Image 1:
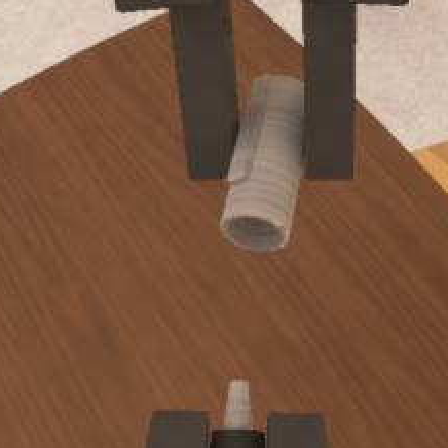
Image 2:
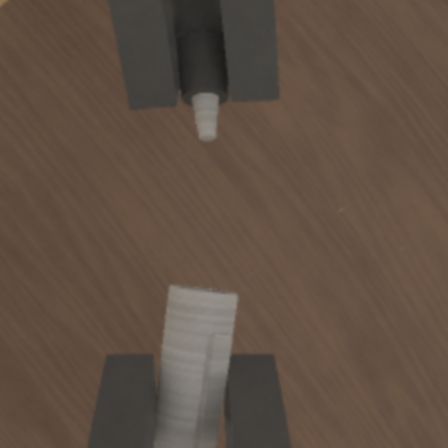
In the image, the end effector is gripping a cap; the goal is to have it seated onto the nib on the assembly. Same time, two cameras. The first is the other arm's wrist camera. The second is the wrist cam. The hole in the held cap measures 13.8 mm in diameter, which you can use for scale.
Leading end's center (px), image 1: (254, 233)
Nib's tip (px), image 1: (239, 382)
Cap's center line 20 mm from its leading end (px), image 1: (268, 168)
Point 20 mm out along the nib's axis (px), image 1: (241, 296)
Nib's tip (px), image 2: (207, 137)
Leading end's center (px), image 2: (203, 289)
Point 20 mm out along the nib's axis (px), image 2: (211, 216)
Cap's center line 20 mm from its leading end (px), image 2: (193, 370)
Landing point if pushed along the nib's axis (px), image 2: (197, 143)
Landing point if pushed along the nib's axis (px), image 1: (251, 386)
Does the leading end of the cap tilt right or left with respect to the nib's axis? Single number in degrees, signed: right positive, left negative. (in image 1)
-10
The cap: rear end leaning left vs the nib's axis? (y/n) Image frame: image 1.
No
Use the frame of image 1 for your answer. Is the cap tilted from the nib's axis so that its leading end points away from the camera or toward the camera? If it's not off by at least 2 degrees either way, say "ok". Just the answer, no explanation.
Toward
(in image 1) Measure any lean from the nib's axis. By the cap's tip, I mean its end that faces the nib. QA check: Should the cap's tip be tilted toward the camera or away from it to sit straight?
The tip should be tilted 8° away from the camera.
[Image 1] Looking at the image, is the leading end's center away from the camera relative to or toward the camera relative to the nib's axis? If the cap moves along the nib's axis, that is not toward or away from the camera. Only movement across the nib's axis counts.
Away
